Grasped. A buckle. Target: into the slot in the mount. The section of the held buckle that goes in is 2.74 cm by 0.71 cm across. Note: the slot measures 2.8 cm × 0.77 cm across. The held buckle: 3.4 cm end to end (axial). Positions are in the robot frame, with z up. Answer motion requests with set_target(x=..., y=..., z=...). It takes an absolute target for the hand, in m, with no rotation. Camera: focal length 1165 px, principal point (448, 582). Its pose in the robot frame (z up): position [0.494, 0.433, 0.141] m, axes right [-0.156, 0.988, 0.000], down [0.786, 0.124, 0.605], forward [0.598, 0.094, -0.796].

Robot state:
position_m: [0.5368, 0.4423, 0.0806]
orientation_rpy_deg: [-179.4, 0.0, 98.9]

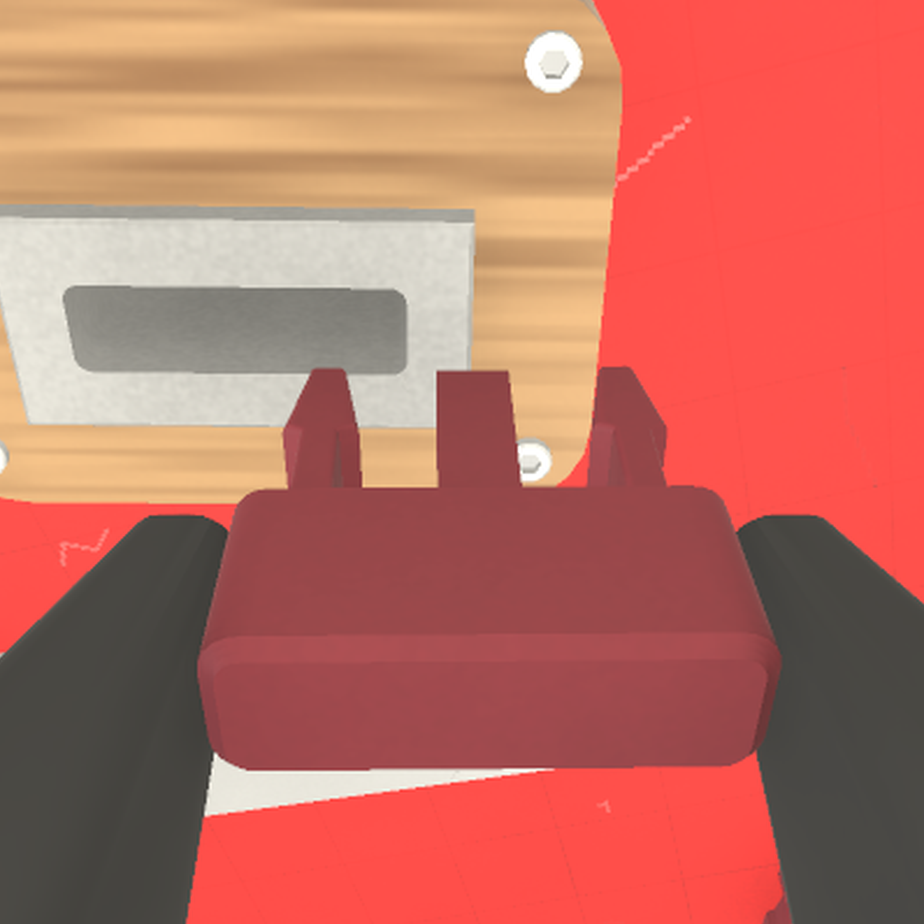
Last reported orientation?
[-179.4, 0.0, 98.9]
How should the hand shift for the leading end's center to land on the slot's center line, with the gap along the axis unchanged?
set_target(x=0.5376, y=0.4230, z=0.0806)
